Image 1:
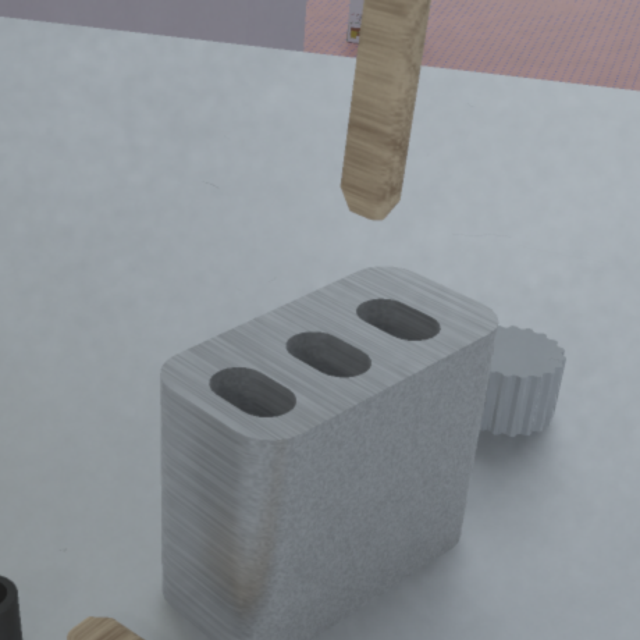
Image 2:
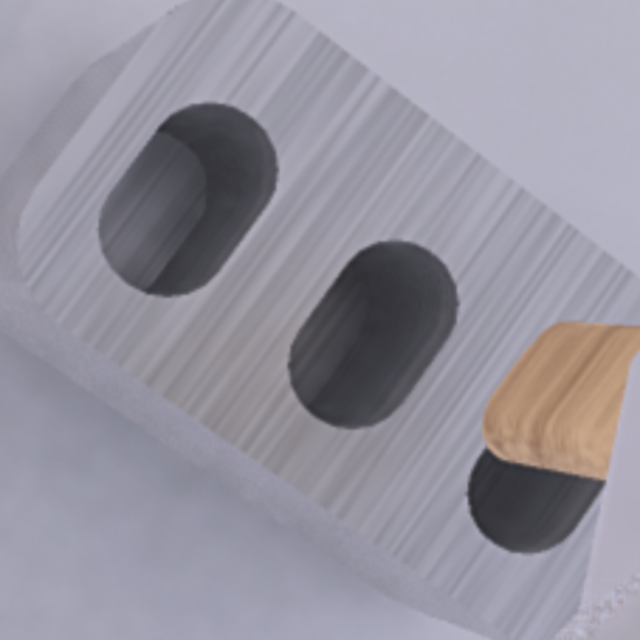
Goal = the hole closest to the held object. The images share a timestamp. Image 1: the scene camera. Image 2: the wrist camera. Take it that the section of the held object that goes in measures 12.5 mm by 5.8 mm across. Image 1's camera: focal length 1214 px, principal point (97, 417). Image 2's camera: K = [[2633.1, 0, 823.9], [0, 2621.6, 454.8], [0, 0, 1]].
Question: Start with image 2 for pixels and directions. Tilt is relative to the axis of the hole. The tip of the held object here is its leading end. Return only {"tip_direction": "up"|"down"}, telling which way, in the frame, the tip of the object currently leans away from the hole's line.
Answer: {"tip_direction": "up"}
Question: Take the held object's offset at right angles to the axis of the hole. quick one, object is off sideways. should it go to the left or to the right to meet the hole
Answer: to the left
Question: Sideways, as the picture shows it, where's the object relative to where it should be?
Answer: Too far right
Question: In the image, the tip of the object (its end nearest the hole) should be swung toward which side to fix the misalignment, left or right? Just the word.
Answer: right
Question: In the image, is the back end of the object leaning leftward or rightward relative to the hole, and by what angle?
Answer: Rightward, 6°
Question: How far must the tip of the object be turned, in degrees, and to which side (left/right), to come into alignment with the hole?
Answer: 6 degrees, right
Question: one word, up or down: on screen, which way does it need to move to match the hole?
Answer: up
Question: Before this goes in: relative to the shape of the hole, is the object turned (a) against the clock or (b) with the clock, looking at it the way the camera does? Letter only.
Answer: b
